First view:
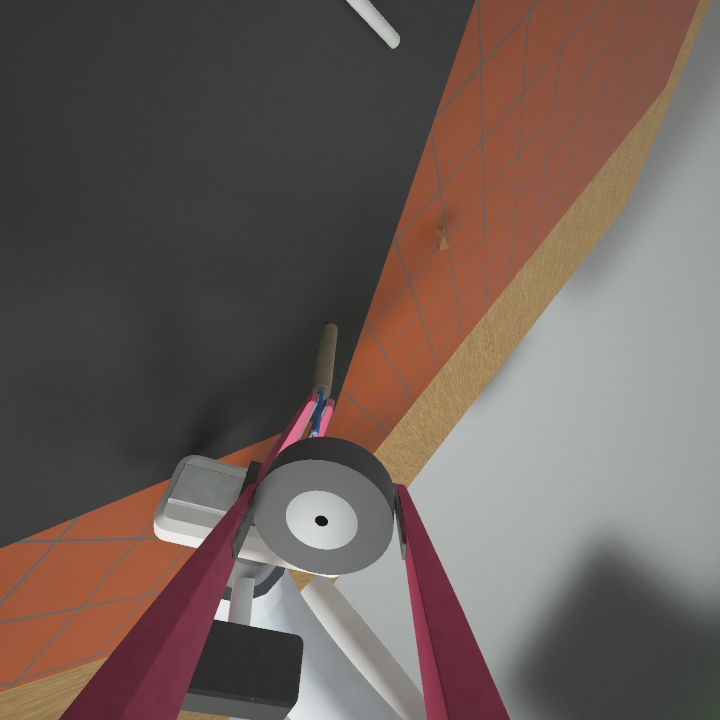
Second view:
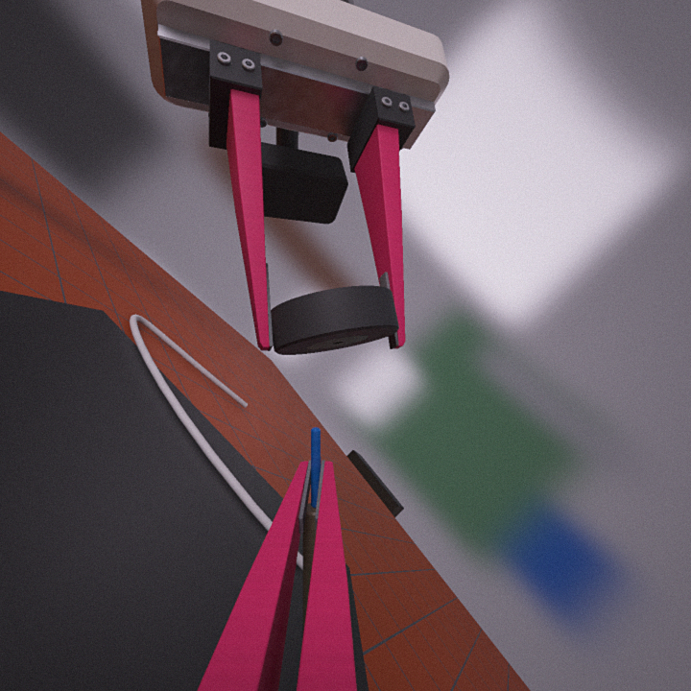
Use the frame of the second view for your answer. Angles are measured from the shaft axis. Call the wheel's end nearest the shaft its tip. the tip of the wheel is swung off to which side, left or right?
right

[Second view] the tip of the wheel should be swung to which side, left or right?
left

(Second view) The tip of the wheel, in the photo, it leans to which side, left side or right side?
right

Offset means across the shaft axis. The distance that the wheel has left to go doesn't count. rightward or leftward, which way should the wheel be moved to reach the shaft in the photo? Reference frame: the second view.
leftward

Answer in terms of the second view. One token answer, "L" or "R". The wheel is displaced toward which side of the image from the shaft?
R

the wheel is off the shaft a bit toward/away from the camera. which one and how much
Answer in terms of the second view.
away, 2.7 mm

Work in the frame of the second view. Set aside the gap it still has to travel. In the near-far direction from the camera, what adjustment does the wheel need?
Move it nearer the camera.

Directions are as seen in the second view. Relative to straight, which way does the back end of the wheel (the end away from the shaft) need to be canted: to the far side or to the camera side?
Camera side

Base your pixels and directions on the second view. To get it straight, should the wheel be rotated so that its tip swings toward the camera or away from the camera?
Away from the camera

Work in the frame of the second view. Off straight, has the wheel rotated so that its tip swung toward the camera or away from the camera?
Toward the camera
